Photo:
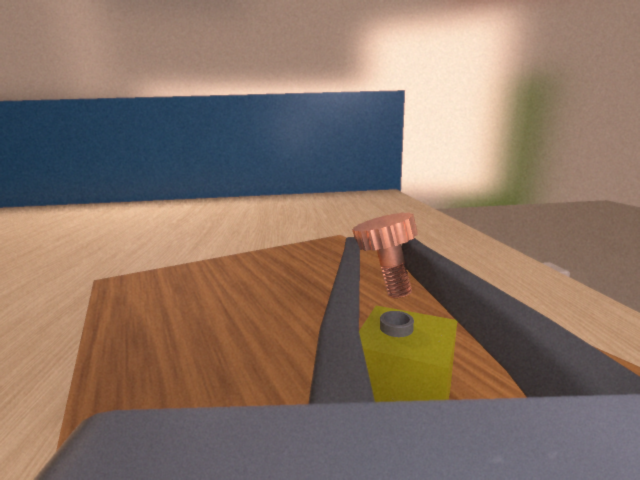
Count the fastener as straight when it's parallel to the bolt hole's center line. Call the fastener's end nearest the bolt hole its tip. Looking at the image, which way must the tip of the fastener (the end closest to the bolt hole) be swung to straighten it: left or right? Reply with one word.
left
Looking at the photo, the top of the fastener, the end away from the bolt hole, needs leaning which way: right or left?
right
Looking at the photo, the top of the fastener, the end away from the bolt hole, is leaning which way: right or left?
left
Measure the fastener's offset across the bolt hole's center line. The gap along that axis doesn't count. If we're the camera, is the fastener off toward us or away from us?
toward us
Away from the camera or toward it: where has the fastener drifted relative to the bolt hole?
Toward it
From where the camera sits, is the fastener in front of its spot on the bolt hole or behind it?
in front
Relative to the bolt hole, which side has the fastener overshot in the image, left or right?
Right
